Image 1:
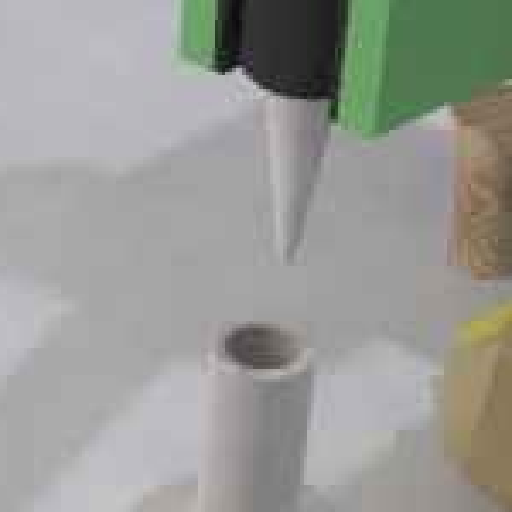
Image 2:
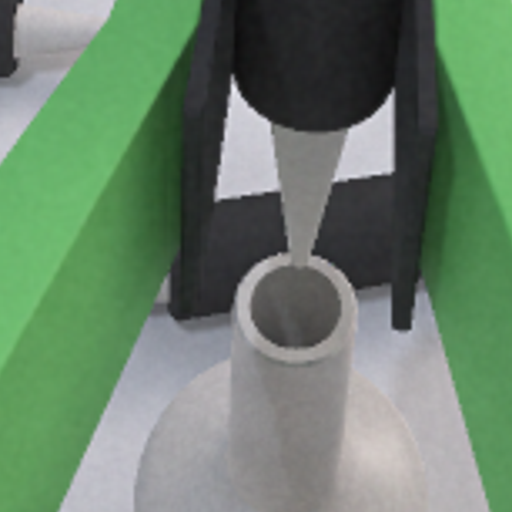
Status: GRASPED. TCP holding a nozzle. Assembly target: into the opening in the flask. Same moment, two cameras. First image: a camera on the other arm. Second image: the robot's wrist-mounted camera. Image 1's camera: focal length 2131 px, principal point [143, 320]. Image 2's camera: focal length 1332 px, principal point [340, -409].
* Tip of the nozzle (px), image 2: [299, 259]
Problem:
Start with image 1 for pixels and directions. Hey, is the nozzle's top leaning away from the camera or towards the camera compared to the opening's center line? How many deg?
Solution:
0.0°
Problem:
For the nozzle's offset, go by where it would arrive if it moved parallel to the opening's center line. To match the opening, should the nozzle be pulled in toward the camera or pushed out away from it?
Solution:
Pulled in
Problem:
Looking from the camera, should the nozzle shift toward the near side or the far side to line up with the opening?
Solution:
Near side
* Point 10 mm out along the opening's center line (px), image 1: [269, 282]
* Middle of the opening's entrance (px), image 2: [295, 305]
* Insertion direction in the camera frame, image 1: [-0.05, 0.84, 0.54]
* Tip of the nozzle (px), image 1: [286, 259]
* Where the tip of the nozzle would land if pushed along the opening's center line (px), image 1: [278, 337]
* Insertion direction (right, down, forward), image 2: [-0.07, 0.90, 0.44]
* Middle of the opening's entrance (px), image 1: [263, 347]
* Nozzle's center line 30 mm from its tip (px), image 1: [307, 50]
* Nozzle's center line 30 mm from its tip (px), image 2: [315, 50]
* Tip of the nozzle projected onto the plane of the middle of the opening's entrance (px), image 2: [294, 332]
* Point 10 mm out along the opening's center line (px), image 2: [300, 245]
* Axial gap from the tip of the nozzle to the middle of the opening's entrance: 1.20 cm
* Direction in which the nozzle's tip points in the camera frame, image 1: [-0.05, 0.84, 0.54]
